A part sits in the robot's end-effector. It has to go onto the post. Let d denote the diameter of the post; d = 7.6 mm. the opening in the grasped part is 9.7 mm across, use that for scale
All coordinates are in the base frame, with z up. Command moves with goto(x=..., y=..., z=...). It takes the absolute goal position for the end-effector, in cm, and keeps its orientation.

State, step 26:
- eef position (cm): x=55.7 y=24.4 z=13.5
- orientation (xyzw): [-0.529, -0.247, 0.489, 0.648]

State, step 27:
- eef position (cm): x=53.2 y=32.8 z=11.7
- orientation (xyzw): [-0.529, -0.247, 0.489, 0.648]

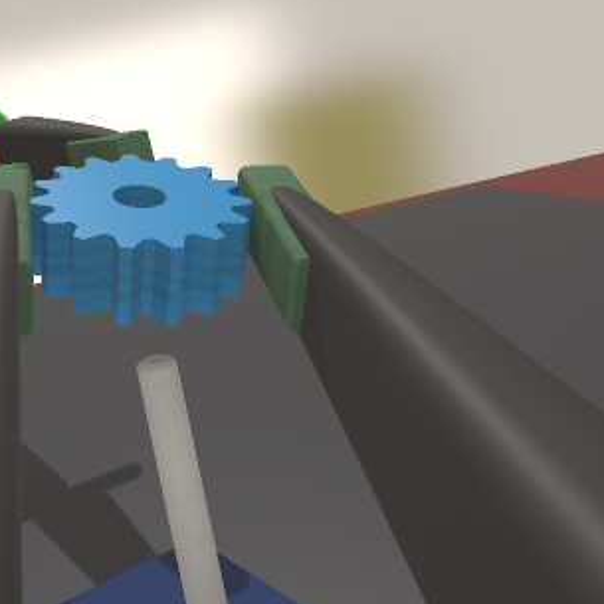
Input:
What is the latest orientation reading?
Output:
[-0.529, -0.247, 0.489, 0.648]
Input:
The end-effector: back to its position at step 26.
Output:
goto(x=55.7, y=24.4, z=13.5)
